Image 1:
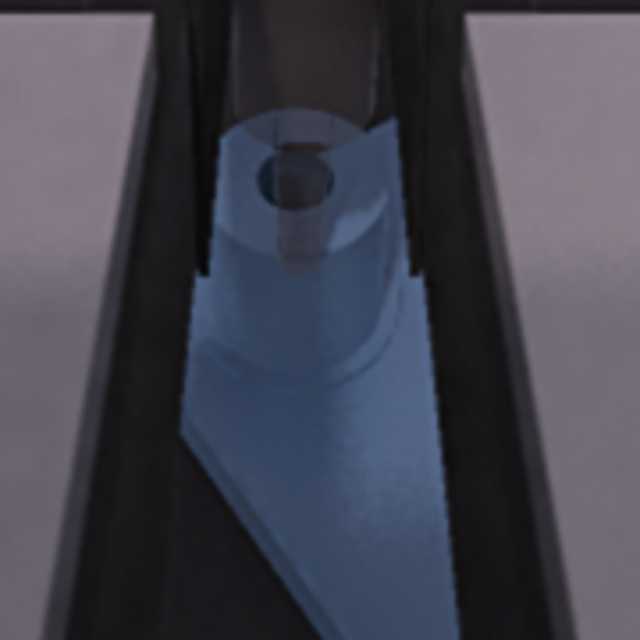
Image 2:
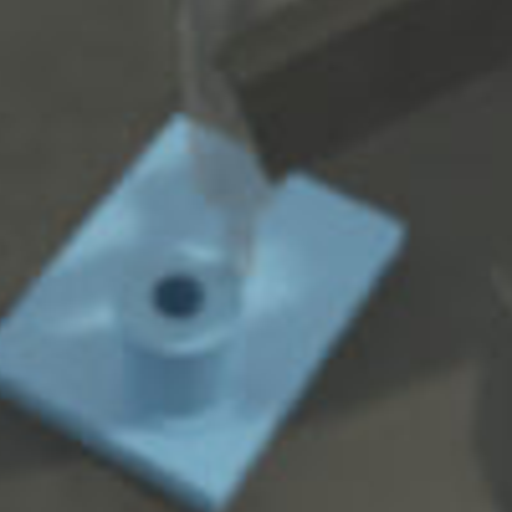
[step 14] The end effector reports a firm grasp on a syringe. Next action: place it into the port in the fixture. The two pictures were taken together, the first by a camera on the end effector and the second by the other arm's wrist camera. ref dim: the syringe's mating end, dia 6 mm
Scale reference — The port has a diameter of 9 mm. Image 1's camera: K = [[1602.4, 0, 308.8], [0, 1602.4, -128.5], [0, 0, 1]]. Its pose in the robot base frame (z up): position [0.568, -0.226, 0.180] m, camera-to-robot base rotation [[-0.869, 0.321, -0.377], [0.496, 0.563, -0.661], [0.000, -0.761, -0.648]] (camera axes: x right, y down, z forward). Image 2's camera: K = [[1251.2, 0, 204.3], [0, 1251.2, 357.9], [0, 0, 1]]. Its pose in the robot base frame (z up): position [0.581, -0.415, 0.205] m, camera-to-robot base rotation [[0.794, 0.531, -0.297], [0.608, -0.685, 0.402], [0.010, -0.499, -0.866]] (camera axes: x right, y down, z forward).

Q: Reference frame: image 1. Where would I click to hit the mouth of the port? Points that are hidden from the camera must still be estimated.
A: (295, 179)
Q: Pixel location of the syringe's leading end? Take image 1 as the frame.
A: (299, 257)
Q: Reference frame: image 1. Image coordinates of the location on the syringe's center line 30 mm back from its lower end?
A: (304, 63)
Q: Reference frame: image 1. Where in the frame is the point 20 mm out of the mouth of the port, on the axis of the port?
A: (294, 60)
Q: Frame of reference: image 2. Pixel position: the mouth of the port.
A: (178, 296)
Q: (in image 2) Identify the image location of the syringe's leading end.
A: (240, 270)
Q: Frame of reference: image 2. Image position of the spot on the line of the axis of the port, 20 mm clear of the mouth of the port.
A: (177, 223)
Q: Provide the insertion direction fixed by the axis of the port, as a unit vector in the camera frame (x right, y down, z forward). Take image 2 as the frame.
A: [-0.01, 0.50, 0.87]
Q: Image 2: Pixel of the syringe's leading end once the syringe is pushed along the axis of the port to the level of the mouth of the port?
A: (240, 272)
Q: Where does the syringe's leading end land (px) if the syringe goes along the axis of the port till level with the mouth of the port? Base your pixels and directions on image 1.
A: (299, 260)
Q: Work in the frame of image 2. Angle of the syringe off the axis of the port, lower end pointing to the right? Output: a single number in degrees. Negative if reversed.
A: 2
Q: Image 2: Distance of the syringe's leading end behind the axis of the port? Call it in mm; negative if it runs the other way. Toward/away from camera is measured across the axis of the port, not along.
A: 5
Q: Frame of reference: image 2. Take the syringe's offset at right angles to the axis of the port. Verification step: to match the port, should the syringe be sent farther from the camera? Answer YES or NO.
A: NO
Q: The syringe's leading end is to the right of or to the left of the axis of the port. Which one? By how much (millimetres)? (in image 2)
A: right, 10 mm
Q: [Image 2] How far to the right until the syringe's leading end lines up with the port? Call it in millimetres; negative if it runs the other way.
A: -10
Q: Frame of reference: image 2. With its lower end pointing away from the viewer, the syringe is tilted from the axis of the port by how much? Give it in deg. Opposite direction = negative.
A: 0
